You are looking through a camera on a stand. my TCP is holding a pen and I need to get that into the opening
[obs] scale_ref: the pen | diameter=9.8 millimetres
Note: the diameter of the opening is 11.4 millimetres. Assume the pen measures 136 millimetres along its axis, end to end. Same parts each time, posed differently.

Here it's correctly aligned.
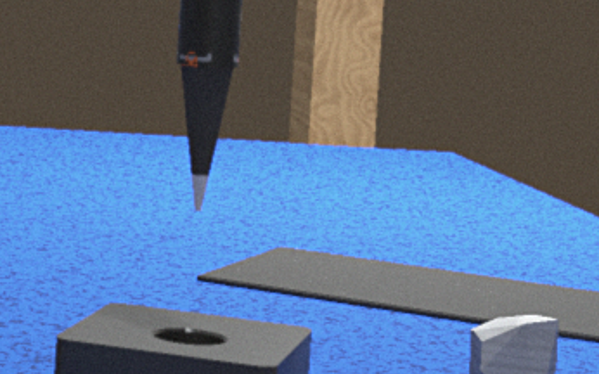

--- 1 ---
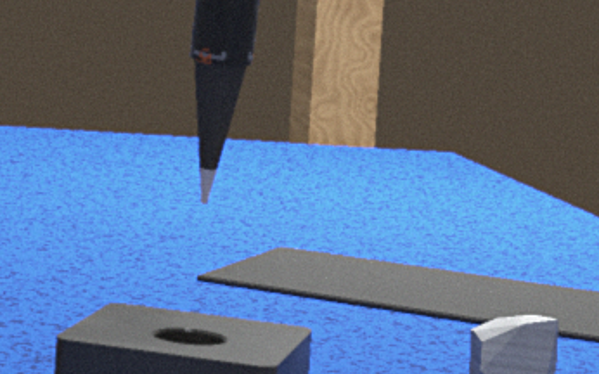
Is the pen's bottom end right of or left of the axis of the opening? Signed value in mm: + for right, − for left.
0.9
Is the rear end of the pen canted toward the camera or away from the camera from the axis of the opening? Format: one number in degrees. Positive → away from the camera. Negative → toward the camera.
-7.4
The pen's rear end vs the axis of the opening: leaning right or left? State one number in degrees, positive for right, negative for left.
2.9
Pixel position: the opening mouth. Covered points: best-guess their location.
(189, 336)
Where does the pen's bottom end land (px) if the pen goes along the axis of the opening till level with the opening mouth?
(195, 340)

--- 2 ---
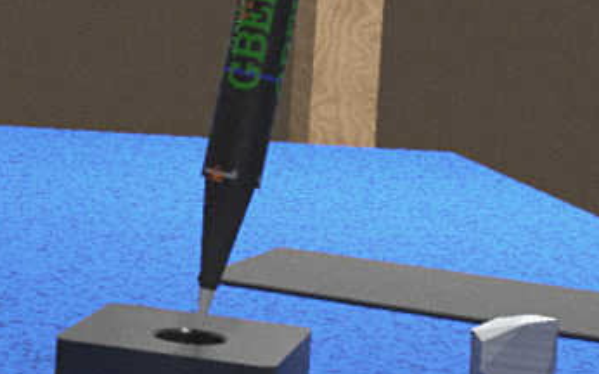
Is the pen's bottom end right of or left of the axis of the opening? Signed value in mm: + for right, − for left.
1.5
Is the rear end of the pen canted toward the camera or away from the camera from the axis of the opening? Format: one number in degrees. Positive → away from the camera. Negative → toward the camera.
4.6
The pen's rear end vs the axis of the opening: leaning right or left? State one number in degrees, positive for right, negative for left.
8.3
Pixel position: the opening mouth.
(189, 336)
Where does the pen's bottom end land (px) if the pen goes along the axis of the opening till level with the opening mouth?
(199, 332)

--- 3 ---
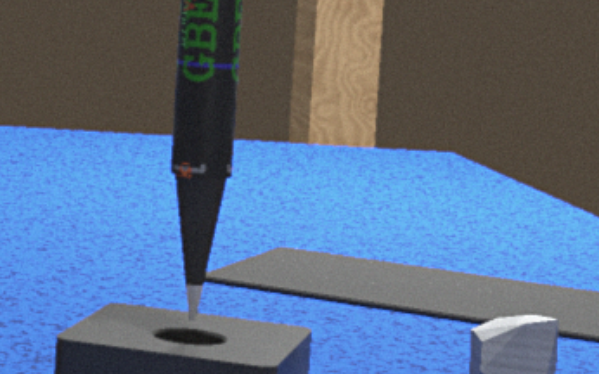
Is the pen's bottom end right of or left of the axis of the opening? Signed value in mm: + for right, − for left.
0.2
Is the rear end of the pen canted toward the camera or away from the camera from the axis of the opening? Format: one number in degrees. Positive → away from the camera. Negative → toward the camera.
-0.4
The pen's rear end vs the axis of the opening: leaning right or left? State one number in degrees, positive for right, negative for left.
-0.2
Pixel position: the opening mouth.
(189, 336)
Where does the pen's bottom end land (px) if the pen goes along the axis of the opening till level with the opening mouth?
(191, 336)
